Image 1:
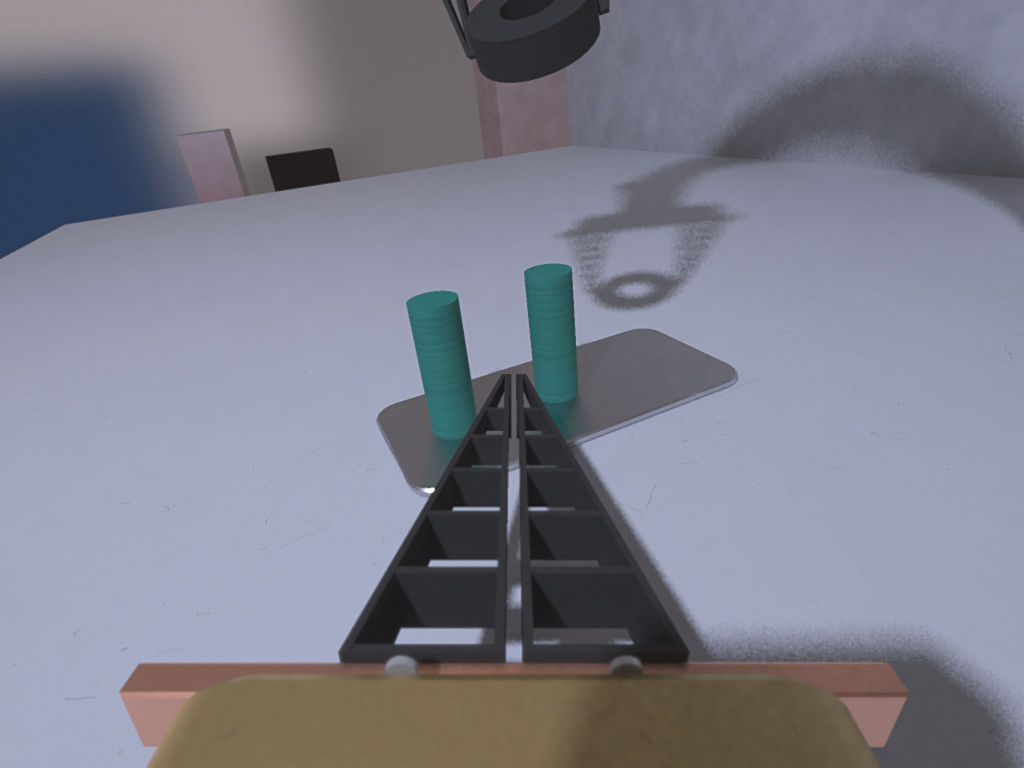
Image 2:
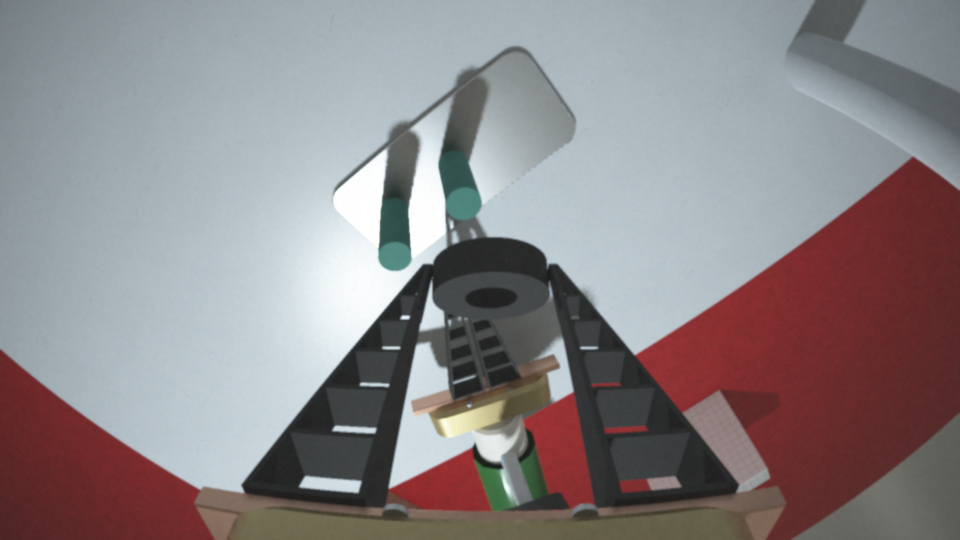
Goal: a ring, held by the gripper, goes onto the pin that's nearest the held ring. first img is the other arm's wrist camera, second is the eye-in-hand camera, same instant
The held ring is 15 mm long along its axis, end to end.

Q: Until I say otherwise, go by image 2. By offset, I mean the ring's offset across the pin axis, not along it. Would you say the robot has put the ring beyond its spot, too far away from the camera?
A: No
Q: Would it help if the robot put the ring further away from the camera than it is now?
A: Yes
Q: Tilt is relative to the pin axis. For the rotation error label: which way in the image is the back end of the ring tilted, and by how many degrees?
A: Left, 13°
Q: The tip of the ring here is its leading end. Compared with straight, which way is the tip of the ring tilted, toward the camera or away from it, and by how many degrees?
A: Toward the camera, 27°
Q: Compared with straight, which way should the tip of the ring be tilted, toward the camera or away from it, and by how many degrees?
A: Away from the camera, 27°
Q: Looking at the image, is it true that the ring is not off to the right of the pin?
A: No
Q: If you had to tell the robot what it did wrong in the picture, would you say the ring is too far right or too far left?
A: I'd say it's too far right.
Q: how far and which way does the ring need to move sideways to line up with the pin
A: 4 mm left
